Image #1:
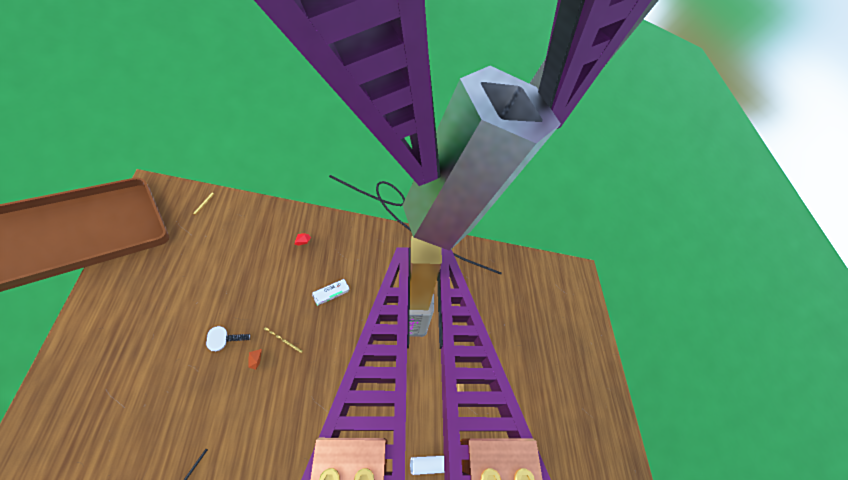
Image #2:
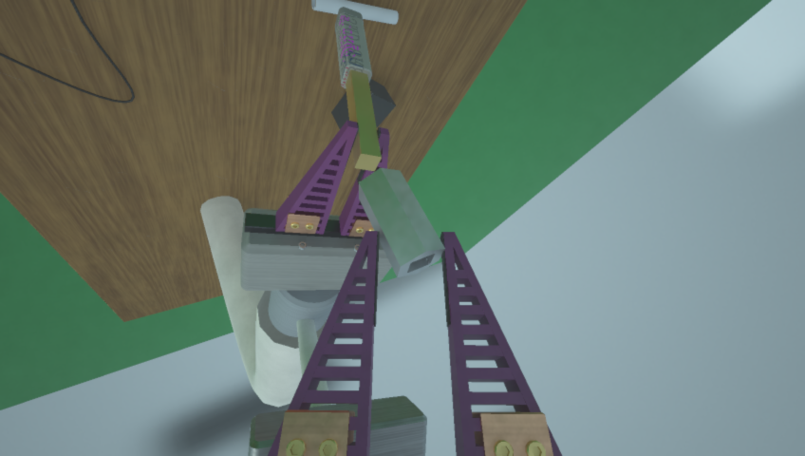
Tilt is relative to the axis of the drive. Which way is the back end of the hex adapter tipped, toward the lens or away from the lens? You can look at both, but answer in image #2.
Away from the lens

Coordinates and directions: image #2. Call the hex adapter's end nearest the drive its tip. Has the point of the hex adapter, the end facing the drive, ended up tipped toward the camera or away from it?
Toward the camera

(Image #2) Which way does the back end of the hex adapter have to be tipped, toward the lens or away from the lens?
Toward the lens

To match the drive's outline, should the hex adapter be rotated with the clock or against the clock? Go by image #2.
with

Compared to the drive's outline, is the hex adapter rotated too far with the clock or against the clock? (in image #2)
against

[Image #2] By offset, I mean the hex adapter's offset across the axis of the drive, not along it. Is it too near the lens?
Yes

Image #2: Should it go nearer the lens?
No

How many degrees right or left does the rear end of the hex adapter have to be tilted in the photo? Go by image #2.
16° left.

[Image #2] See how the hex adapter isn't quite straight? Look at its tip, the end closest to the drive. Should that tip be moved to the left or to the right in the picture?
Right

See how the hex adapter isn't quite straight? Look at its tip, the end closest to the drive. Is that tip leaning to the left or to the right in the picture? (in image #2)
Left

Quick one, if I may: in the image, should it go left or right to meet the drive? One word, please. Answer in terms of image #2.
left

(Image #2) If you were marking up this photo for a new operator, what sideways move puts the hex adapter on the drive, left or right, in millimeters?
Left, 3 mm
